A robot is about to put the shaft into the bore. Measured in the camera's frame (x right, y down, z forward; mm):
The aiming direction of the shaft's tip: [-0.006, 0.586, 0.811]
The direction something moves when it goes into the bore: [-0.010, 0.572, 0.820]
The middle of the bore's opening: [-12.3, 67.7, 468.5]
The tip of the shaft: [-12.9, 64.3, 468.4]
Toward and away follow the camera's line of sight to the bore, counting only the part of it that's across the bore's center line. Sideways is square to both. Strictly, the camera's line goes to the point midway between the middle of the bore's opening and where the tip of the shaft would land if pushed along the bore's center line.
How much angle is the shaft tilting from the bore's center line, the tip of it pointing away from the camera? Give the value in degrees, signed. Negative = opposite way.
-1.0

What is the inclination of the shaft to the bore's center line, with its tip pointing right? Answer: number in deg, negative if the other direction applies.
0.2

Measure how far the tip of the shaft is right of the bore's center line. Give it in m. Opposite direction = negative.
-0.0005

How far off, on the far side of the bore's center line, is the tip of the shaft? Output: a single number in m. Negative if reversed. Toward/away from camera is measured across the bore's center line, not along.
0.0027
